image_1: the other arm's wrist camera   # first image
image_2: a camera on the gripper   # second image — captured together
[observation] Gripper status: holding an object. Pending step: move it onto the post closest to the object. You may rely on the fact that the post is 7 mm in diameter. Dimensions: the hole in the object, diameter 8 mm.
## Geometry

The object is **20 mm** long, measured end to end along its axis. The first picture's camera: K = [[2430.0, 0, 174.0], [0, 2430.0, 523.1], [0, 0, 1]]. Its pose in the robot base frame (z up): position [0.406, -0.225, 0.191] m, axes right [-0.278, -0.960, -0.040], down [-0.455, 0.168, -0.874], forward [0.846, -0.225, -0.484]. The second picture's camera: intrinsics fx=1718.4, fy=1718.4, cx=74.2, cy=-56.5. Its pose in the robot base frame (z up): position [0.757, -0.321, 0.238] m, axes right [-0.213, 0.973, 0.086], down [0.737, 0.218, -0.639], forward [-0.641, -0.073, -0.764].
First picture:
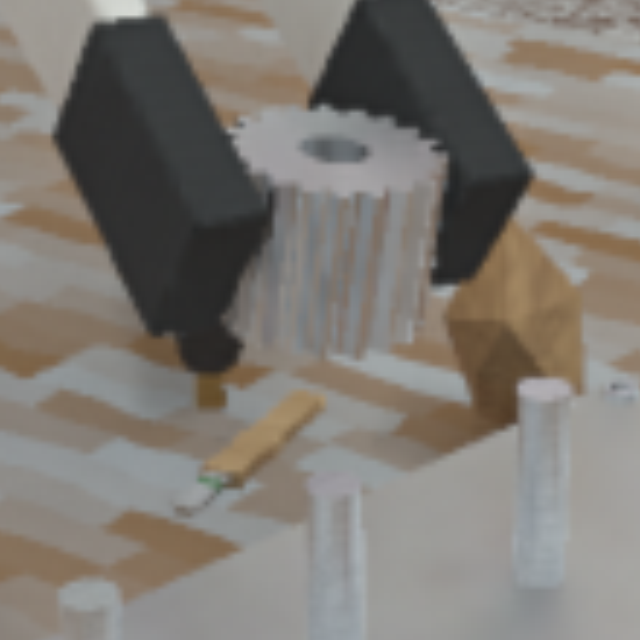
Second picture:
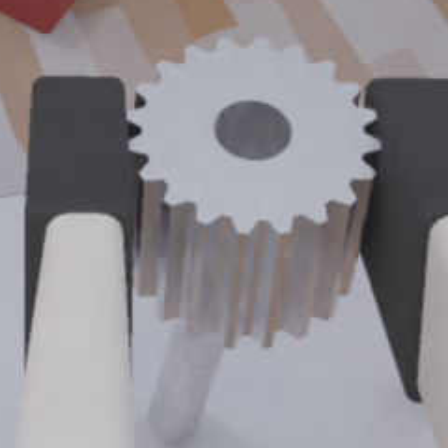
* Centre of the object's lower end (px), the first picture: (315, 308)
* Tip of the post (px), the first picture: (333, 484)
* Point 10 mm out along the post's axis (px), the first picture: (332, 410)
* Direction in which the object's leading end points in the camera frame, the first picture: [-0.08, 0.85, 0.53]
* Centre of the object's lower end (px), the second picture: (238, 247)
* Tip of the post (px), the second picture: (203, 318)
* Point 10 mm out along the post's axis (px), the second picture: (216, 278)
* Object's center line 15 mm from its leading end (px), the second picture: (248, 162)
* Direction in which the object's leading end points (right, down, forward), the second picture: [-0.01, 0.72, 0.70]
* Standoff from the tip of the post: 22 mm
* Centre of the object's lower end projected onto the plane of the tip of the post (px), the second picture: (208, 341)
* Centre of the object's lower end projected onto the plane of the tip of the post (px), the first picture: (317, 475)

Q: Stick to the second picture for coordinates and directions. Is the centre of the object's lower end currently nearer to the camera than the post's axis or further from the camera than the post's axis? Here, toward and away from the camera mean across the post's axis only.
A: Nearer

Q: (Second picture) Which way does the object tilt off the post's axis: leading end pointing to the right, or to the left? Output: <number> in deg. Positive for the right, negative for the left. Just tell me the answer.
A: +6

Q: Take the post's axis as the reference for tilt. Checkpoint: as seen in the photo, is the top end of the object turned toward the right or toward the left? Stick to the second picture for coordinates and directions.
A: left

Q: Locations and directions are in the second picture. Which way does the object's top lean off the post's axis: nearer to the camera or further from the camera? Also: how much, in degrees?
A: Further, 4°

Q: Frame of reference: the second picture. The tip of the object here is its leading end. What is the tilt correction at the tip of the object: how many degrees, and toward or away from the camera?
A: 4° away from the camera

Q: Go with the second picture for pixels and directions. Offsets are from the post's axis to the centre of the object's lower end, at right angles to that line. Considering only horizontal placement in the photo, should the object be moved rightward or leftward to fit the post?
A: It should be moved leftward.

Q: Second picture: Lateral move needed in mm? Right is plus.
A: -1 mm
